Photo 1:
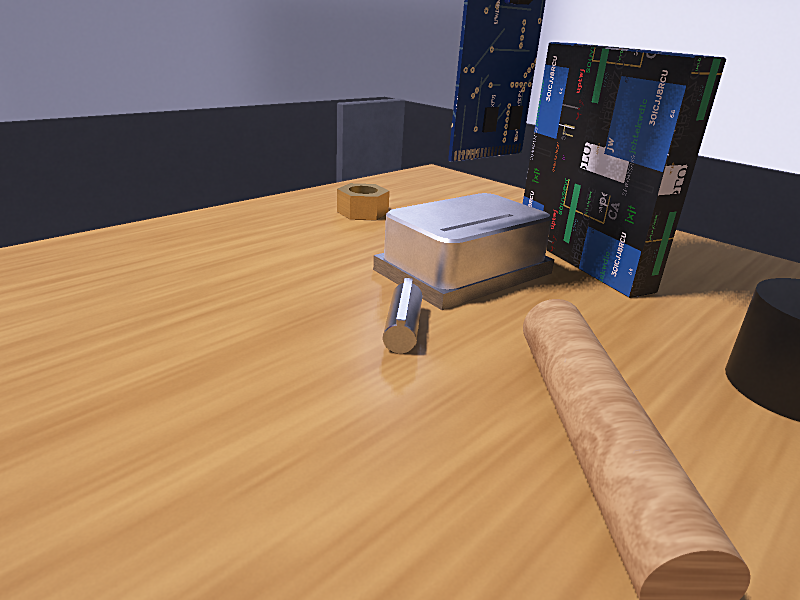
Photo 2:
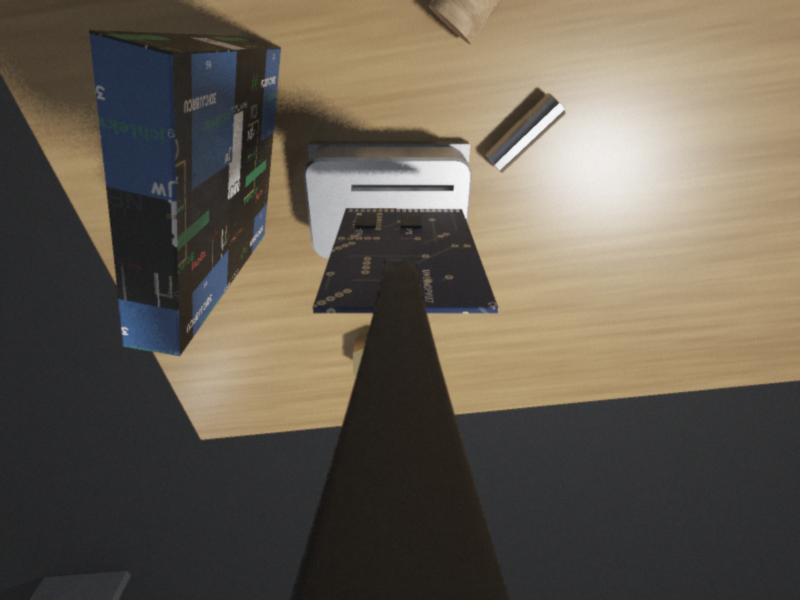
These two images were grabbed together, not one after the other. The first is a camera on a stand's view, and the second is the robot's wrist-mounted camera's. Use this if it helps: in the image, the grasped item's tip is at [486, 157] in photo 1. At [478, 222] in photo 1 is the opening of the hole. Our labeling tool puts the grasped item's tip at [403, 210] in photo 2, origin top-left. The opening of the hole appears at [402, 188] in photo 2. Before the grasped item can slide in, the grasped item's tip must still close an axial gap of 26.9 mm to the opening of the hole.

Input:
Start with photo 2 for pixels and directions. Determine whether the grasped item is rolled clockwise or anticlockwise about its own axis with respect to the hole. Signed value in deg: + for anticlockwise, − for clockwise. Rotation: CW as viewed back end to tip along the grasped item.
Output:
0
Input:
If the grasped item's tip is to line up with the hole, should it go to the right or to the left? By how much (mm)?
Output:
Left, 0.3 mm
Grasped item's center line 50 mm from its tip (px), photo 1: [505, 14]
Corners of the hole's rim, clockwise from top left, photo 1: [439, 229], [509, 213], [513, 215], [444, 231]
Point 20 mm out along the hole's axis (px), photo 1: [484, 174]
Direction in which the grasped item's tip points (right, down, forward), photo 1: [-0.06, 0.89, 0.45]
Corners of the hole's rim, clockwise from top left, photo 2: [350, 184], [454, 184], [454, 191], [351, 191]
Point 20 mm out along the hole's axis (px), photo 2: [402, 204]
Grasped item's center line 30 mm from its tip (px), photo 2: [404, 245]
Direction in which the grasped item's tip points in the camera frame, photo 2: [0.00, -0.51, 0.86]
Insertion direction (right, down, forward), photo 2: [0.00, -0.51, 0.86]
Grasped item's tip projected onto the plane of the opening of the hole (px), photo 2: [403, 187]
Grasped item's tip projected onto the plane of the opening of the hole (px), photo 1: [478, 222]
